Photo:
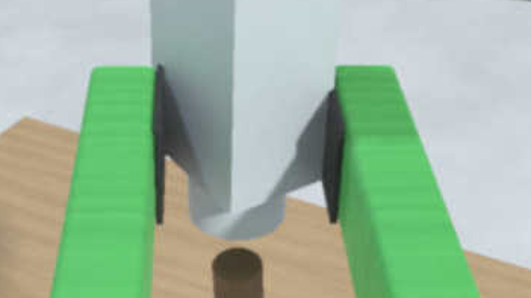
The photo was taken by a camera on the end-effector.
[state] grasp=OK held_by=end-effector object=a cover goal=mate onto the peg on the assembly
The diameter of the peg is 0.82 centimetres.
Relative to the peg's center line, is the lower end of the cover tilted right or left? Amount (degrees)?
Left, 3°
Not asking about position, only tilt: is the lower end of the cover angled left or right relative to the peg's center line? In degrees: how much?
Left, 3°
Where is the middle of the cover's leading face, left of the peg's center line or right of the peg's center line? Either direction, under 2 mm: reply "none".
none
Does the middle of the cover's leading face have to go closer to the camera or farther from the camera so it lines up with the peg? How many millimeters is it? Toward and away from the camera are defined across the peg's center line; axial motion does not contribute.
Closer, 4 mm
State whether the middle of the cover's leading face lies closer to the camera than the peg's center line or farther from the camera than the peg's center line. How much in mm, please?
Farther, 4 mm
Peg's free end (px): (237, 260)
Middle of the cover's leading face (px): (236, 211)
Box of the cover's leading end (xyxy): [188, 183, 285, 241]
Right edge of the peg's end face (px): (257, 259)
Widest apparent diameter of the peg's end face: 41 px
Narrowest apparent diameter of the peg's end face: 26 px
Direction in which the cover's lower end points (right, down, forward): [0.00, 0.87, 0.50]
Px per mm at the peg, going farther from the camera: 4.1
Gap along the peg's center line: 7 mm
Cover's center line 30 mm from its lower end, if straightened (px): (228, 44)
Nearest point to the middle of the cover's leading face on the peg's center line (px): (235, 225)
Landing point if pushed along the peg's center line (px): (238, 245)
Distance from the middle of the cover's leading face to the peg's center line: 4 mm
